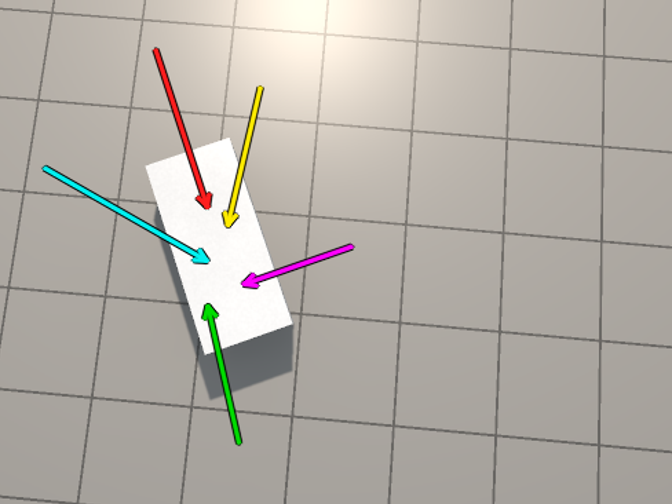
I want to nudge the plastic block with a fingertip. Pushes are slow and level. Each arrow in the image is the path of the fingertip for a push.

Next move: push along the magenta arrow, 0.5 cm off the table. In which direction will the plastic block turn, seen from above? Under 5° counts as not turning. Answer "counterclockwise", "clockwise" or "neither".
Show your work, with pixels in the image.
The push goes from (351, 246) to (244, 284).
In the image, it goes mostly left.
The center of mass is at (222, 247).
The push's line passes below the center of mass.
Pushing left, below the center of mass, turns it clockwise.
Answer: clockwise
